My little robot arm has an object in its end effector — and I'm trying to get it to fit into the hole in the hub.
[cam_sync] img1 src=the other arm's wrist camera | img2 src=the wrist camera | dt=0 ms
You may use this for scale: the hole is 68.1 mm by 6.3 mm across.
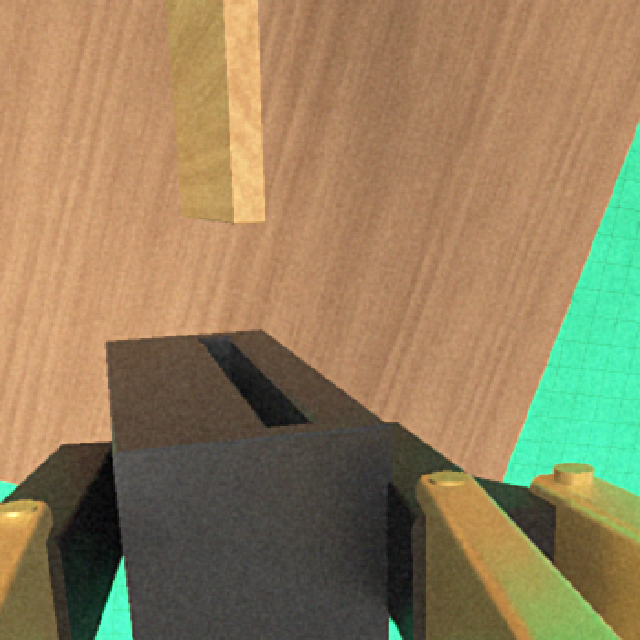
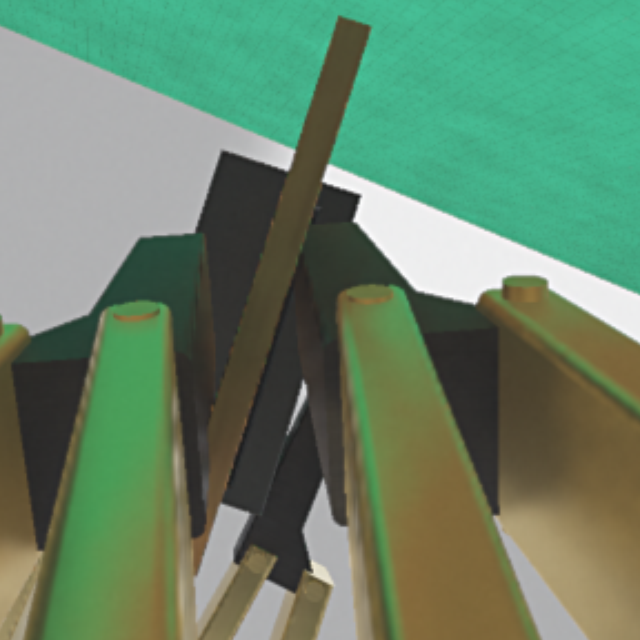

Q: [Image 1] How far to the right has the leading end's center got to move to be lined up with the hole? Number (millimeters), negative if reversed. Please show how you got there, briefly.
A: Leading end at (213, 218), hole at (244, 370)
Gap along the axis ≈ 25.3 mm
Pushed straight in, it lands at (221, 362)
Its miss has a component of 22.3 px to the left
Scale that way ≈ 5.6 px/mm
Offset = 22.3 / 5.6 = 4.0 mm
Answer: 4.0

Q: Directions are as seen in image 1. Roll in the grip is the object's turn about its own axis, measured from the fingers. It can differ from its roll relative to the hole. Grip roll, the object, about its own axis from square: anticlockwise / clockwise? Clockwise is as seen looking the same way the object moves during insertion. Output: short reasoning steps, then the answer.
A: Across its leading end, its midline runs from (201, 219) to (225, 218)
Square in the fingers, that would run from (203, 219) to (224, 218)
So it's rolled about 22° clockwise
Answer: clockwise

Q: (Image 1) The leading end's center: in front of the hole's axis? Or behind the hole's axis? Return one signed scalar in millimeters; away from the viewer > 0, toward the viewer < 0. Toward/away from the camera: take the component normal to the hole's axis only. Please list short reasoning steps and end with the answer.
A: Leading end at (213, 218), hole at (244, 370)
Gap along the axis ≈ 25.3 mm
Pushed straight in, it lands at (221, 362)
Its miss has a component of 8.8 px away from the viewer
Scale that way ≈ 1.19 px/mm
Offset = 8.8 / 1.19 = 7.4 mm
Answer: 7.4

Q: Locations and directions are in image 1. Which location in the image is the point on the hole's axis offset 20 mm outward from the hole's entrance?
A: (238, 252)

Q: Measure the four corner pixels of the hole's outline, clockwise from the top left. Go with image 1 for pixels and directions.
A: (201, 339), (229, 336), (315, 421), (268, 426)

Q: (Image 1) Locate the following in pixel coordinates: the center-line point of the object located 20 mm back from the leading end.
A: (206, 92)

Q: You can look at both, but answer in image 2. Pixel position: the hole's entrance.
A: (262, 341)

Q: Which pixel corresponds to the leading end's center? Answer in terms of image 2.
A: (262, 304)

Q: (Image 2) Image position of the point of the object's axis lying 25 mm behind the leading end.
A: (264, 301)

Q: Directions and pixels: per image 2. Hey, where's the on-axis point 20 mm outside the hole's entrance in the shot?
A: (263, 343)

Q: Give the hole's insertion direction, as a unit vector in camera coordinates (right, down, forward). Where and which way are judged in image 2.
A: [-0.02, 0.08, 1.00]

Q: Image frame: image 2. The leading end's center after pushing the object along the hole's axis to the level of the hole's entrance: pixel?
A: (261, 306)

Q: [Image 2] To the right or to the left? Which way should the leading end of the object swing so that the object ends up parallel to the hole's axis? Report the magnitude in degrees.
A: 0°
